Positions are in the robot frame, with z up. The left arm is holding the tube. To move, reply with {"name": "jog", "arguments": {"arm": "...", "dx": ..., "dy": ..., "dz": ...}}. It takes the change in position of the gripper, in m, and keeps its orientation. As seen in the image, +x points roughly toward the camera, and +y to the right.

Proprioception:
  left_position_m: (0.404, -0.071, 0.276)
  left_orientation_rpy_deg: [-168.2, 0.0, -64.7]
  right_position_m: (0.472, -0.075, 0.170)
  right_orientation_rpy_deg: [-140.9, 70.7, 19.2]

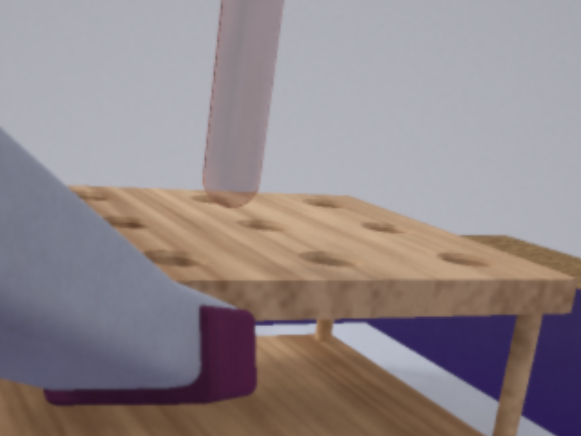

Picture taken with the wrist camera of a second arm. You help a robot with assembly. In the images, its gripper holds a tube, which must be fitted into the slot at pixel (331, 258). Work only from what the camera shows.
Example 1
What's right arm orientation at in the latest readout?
[-140.9, 70.7, 19.2]
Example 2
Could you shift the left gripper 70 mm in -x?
{"name": "jog", "arguments": {"arm": "left", "dx": -0.070, "dy": 0.000, "dz": 0.000}}
